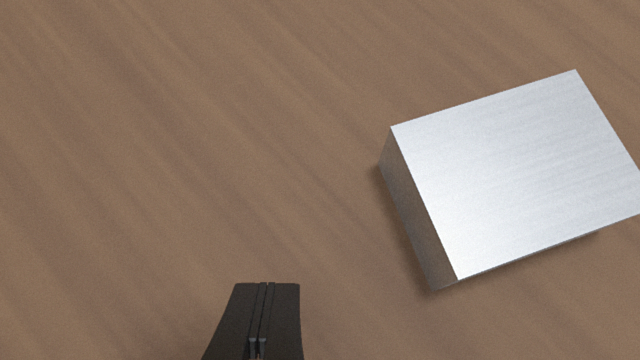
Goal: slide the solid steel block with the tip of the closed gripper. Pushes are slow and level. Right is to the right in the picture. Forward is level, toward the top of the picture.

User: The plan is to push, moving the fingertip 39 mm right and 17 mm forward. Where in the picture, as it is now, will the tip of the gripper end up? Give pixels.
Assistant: [434, 215]

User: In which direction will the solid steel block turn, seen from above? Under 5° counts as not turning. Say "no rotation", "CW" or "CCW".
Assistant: no rotation
